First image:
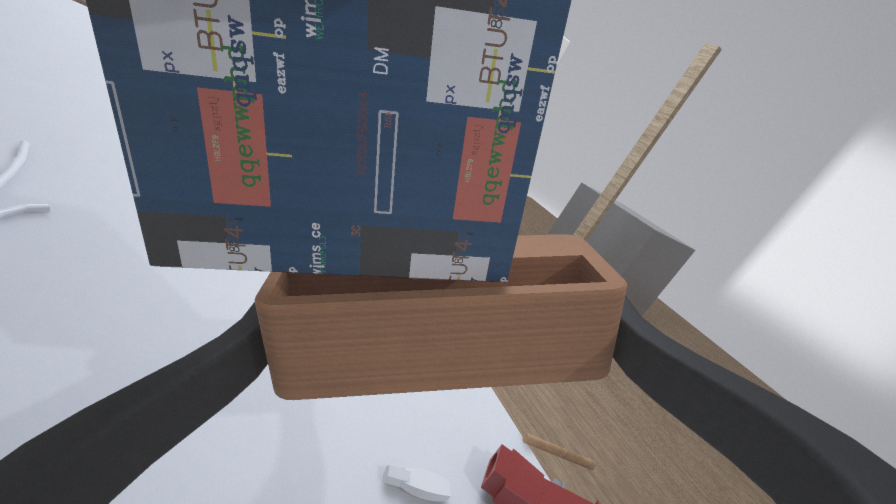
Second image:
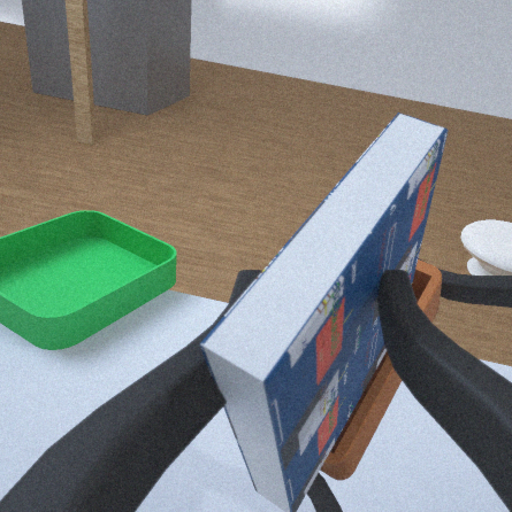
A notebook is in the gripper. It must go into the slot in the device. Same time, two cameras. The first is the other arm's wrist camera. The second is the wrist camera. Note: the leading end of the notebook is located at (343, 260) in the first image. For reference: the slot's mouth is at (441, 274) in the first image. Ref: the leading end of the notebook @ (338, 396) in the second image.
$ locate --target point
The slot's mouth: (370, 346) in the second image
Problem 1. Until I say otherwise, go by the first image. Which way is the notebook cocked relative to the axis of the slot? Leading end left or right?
Left
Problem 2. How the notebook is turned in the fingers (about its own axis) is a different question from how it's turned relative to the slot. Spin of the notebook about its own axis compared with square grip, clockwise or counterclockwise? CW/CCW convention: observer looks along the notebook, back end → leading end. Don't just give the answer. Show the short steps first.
Across its leading end, its midline runs from (167, 251) to (499, 268)
Square in the fingers, that would run from (150, 305) to (466, 232)
So it's rolled about 31° clockwise
=> Clockwise
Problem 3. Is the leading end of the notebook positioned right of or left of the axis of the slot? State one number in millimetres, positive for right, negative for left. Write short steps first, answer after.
Leading end at (343, 260), slot at (441, 274)
Gap along the axis ≈ 5.5 mm
Pushed straight in, it lands at (345, 279)
Its miss has a component of 96.0 px left
Scale that way ≈ 3.66 px/mm
Offset = 96.0 / 3.66 = 26.2 mm
=> -26.2
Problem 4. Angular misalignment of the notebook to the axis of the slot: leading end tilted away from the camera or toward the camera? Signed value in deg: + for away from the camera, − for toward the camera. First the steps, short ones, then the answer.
If it were straight, the notebook would be seen about 65° from end-on
It's seen about 60° from end-on
Its back end leans 65 - 60 = 5° toward the camera, so its leading end points away from the camera
=> 5
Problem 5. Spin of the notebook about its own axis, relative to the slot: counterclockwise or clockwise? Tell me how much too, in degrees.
Counterclockwise, 1°
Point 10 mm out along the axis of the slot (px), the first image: (441, 241)
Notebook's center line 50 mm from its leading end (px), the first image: (345, 56)
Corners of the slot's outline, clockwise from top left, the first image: (285, 266), (582, 255), (607, 281), (268, 297)
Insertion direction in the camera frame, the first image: [0.00, 0.91, 0.41]
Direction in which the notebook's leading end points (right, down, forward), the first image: [-0.13, 0.87, 0.47]
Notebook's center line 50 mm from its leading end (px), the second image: (342, 331)
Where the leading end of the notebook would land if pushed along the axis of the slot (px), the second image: (339, 401)
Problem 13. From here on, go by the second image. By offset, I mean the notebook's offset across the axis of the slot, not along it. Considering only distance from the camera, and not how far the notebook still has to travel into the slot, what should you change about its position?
Move it farther from the camera
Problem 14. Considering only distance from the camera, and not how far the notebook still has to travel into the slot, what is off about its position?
It is too close to the camera
